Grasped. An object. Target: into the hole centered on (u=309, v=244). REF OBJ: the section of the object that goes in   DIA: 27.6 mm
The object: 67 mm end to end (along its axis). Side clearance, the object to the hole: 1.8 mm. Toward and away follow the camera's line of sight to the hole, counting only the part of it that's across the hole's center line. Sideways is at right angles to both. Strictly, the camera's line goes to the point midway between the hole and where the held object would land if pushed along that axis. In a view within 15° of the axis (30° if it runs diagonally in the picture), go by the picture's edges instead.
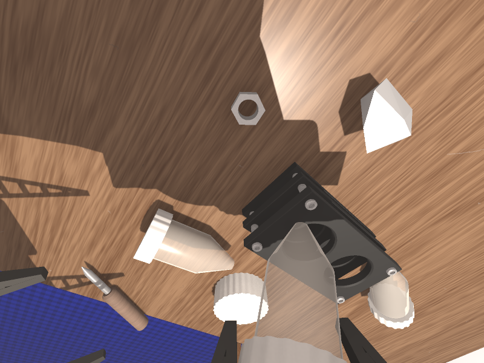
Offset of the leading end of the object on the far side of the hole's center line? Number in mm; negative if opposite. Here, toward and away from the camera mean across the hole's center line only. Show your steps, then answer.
Tip at [301, 226], hole at [309, 244]
Gap along the axis ≈ 7.3 mm
Pushed straight in, it lands at [297, 217]
Its miss has a component of 29.4 px to the near side
Scale that way ≈ 1.27 px/mm
Offset = 29.4 / 1.27 = 23.1 mm
Answer: -23.1

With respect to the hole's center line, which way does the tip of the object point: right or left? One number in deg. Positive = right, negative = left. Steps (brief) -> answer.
Tip at [301, 226]
50 mm back along its center line: [296, 339]
If it were straight, that would be at [345, 337]
The difference has a component of 46.9 px left
At about 3.11 px/mm, that's 46.9 / 3.11 = 15.1 mm
Its back end leans asin(15.1 / 50) = 18° that way, so its tip points right
Answer: 18

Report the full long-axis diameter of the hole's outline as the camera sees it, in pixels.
53 px

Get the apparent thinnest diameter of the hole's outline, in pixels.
36 px

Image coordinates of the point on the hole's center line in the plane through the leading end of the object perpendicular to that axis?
[313, 254]
